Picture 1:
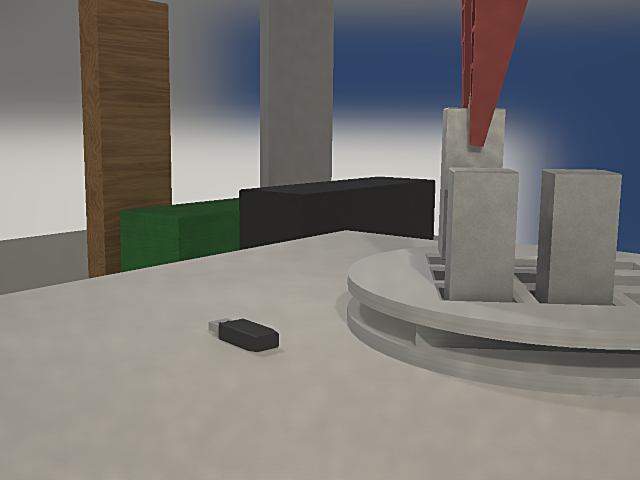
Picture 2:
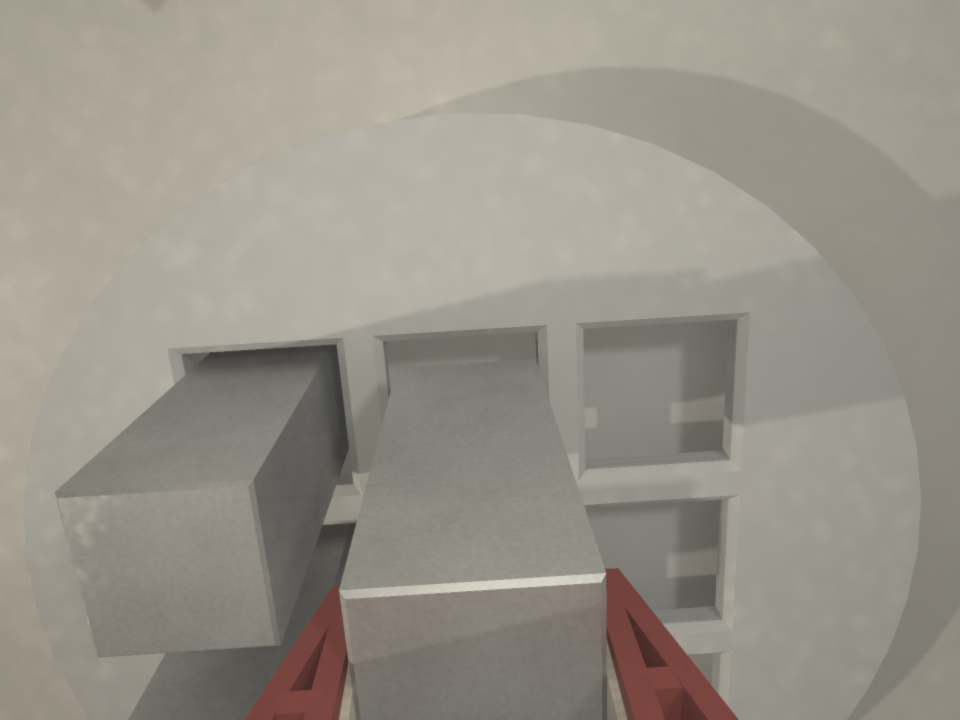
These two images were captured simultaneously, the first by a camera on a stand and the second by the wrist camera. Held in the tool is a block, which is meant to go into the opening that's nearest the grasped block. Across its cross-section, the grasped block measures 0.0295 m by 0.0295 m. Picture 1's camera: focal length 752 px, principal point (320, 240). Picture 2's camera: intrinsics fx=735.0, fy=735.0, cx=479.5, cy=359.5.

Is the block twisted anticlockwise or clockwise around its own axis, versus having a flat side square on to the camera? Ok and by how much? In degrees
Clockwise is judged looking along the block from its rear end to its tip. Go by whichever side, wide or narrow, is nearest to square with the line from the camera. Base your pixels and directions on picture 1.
anticlockwise, 6 deg

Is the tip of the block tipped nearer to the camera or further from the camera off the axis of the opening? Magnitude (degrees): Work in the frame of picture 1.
0 deg

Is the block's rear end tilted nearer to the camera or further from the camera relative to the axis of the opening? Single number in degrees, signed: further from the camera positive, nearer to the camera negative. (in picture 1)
0

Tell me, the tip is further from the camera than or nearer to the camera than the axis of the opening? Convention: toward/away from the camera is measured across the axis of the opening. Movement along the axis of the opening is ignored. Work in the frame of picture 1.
further

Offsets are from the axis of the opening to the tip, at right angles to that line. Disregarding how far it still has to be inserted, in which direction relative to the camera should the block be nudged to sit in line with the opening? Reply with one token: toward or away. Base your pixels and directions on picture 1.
toward
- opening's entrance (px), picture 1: (467, 274)
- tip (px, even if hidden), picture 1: (466, 256)
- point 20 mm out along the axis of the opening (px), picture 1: (468, 238)
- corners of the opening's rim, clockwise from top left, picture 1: (432, 267), (494, 268), (504, 281), (436, 279)
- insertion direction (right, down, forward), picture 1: [-0.01, 0.99, 0.15]
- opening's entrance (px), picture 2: (465, 411)
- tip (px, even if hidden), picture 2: (470, 426)
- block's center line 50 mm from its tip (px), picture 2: (475, 551)
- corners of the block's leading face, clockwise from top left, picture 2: (400, 369), (532, 361), (536, 480), (411, 487)
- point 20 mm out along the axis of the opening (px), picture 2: (465, 447)
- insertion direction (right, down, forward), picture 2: [-0.03, -0.30, 0.95]
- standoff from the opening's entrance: 9.9 mm
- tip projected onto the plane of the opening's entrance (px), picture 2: (469, 409)
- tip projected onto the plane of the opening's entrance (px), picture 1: (465, 273)
